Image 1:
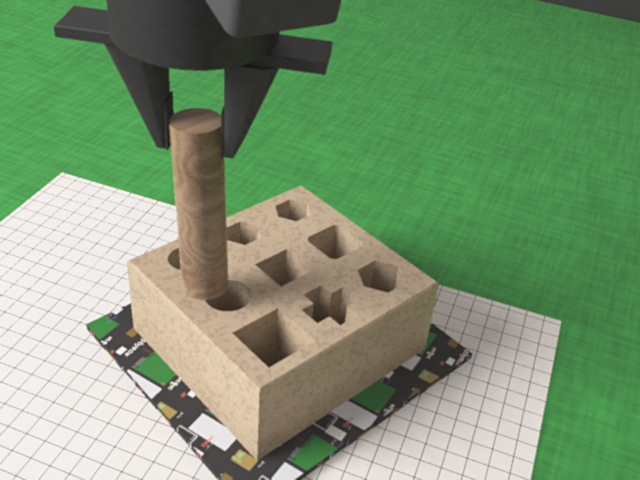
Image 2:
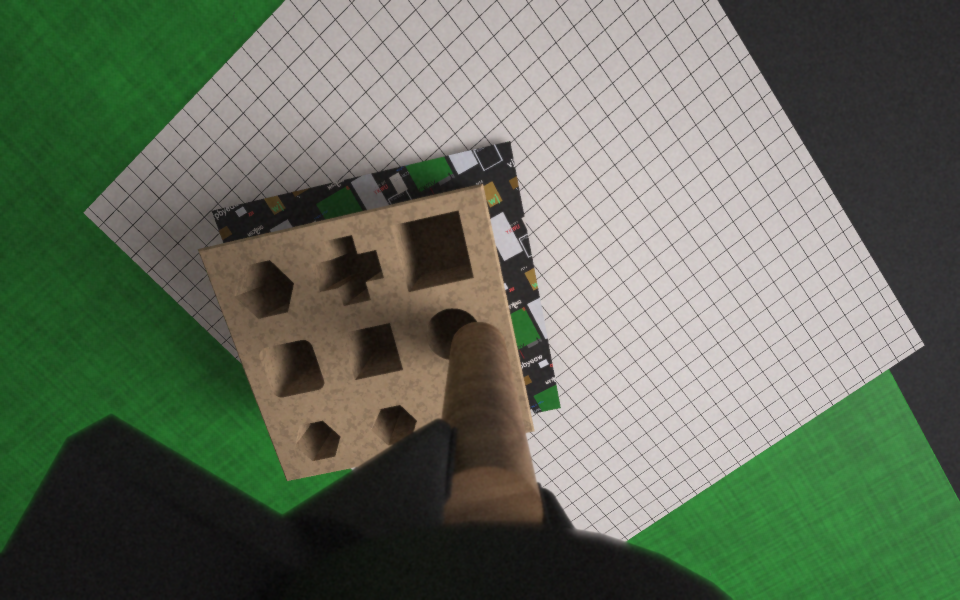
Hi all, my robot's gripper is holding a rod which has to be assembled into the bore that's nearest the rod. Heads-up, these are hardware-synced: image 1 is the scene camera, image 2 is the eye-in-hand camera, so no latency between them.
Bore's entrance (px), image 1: (228, 295)
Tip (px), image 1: (205, 284)
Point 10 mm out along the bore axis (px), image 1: (227, 282)
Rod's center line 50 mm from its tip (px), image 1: (201, 213)
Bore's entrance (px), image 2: (453, 334)
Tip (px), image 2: (478, 347)
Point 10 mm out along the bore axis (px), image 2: (452, 341)
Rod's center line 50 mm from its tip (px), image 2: (480, 398)
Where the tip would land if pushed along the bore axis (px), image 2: (478, 340)
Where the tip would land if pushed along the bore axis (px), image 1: (205, 297)

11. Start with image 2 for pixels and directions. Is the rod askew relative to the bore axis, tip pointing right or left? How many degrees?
Left, 1°

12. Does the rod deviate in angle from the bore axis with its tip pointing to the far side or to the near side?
Near side

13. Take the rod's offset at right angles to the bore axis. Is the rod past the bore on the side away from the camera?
Yes

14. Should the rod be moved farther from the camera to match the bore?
No

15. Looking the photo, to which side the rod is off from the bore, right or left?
Right
